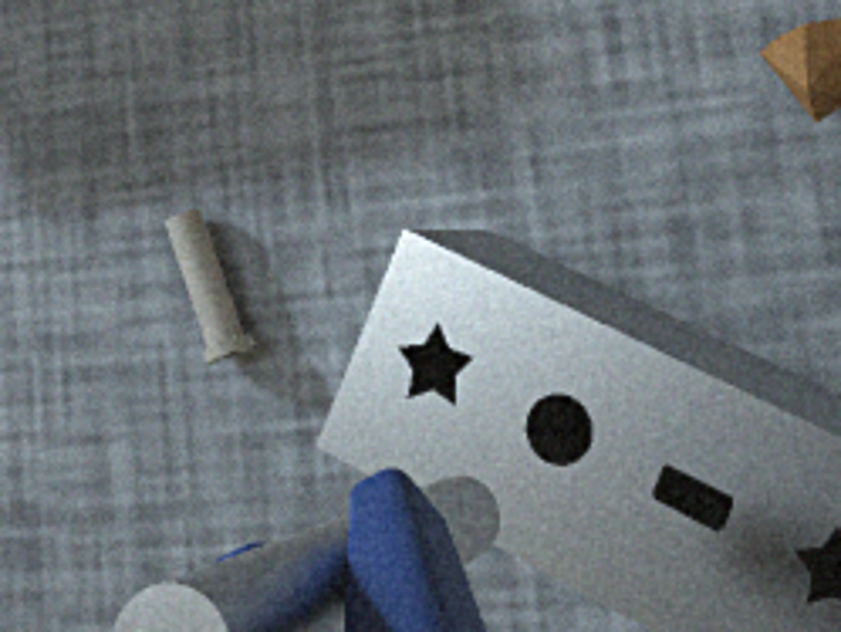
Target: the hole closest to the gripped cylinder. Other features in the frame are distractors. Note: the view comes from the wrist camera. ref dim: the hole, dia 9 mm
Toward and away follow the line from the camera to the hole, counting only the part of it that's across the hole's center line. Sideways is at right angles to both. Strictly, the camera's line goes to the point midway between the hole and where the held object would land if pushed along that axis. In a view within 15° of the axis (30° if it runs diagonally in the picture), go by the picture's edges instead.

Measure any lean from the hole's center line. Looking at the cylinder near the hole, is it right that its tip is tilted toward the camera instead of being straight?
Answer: No

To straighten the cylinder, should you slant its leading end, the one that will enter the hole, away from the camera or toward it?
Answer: toward

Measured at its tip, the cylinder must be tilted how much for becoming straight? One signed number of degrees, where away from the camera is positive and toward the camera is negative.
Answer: -4°

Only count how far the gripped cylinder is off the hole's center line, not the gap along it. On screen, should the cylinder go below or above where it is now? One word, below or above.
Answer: above
